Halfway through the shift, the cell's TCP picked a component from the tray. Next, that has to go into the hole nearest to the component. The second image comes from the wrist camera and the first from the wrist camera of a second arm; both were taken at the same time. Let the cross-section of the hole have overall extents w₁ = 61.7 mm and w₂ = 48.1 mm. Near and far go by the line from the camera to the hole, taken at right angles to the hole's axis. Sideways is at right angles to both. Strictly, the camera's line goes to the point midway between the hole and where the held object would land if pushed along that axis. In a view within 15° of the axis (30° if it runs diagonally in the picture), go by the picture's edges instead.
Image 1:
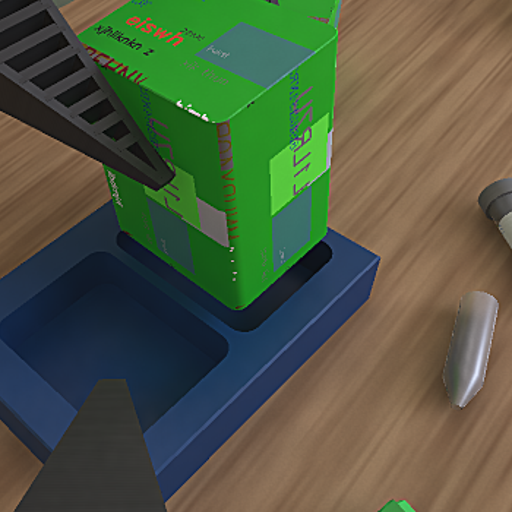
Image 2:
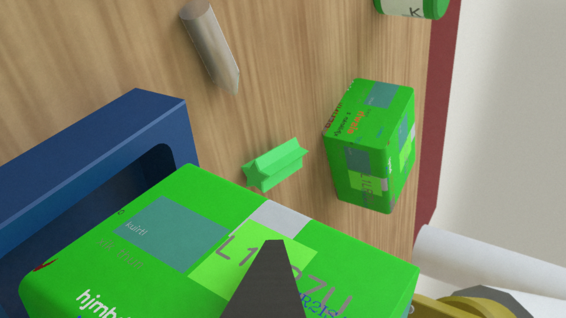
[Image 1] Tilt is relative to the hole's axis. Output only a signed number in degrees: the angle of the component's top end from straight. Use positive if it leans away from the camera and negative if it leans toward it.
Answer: -2

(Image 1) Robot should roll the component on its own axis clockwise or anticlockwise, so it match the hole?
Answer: anticlockwise

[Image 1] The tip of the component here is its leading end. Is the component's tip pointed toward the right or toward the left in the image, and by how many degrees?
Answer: Toward the right, 5°

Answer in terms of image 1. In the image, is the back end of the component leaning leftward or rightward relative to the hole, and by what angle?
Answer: Leftward, 5°

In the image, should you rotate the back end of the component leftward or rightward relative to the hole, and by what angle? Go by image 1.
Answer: Rightward, 5°

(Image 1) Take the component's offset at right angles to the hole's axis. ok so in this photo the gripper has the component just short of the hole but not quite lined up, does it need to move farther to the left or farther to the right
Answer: farther to the right

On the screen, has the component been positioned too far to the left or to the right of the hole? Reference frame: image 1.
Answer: It has been positioned too far to the left.
